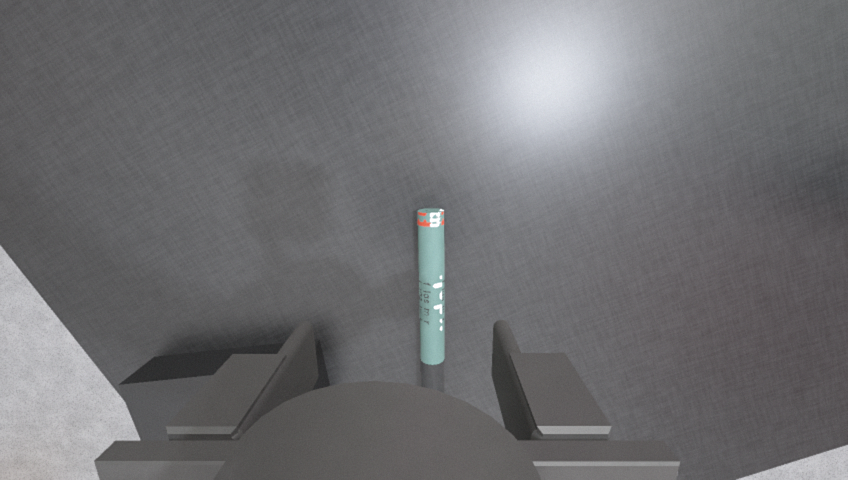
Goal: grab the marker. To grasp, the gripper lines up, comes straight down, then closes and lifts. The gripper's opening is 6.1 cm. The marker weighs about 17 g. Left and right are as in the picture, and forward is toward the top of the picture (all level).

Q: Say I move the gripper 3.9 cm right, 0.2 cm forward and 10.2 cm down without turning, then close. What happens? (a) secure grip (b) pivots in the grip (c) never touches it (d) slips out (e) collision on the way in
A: e
